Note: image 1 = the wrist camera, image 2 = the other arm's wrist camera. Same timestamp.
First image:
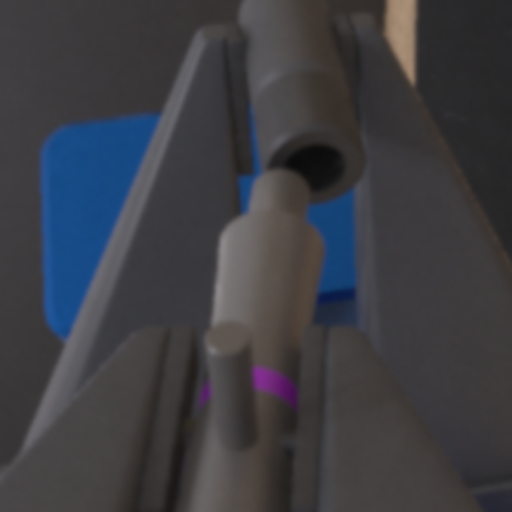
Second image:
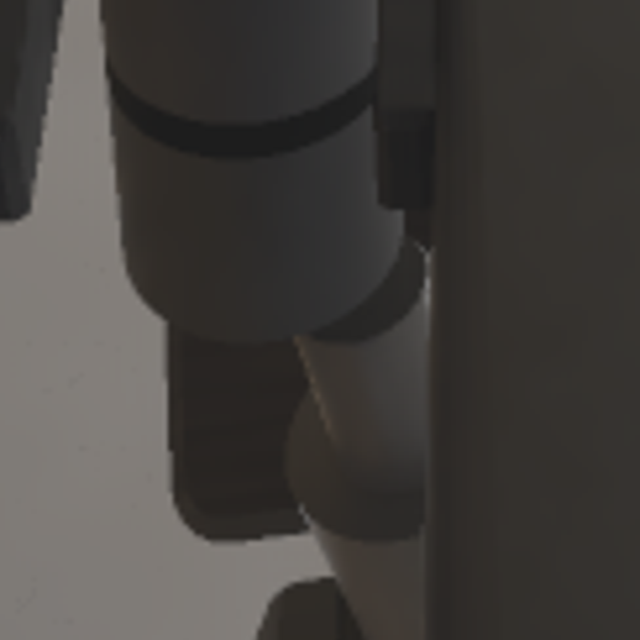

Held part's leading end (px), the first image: (281, 190)
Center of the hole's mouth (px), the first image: (315, 168)
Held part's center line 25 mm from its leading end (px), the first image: (244, 446)
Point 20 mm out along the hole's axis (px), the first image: (353, 354)
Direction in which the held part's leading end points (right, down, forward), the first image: [-0.02, -0.60, 0.80]
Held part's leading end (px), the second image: (358, 284)
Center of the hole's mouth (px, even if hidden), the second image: (265, 236)
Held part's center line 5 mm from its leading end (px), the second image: (393, 390)
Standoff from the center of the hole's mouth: 1 mm
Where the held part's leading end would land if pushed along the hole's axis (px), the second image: (357, 259)
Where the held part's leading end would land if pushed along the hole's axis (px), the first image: (279, 181)
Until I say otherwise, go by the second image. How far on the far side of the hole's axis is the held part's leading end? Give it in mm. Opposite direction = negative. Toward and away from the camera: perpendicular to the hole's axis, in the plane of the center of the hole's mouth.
-1
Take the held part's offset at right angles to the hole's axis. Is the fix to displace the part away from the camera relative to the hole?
Yes
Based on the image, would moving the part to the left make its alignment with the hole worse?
No
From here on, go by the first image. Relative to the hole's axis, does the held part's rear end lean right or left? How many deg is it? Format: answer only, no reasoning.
Left, 11°
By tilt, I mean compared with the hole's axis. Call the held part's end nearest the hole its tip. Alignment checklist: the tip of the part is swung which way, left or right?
right
